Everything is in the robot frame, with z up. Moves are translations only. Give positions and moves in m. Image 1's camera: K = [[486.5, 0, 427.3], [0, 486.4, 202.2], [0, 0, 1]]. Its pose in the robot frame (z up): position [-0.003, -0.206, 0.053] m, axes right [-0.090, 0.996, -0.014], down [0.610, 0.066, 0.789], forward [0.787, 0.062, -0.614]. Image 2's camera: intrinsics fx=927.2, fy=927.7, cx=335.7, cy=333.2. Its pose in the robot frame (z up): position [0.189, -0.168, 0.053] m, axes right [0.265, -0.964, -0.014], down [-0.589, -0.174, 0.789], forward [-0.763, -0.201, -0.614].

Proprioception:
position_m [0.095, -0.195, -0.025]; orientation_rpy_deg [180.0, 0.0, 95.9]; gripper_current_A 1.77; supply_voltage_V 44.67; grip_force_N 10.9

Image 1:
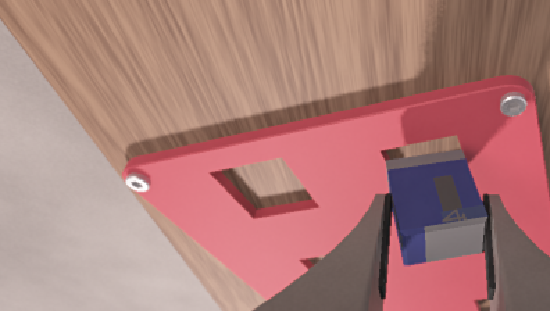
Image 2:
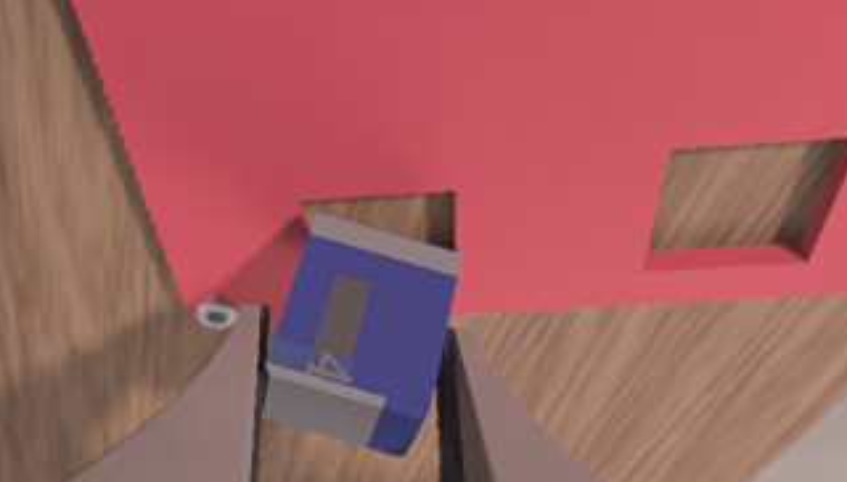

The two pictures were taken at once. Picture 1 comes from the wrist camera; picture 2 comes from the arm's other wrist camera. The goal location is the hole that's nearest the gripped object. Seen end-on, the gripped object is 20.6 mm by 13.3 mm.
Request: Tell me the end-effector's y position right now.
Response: -0.195
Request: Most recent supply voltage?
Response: 44.67 V
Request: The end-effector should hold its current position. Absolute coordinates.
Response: [0.095, -0.195, -0.025]
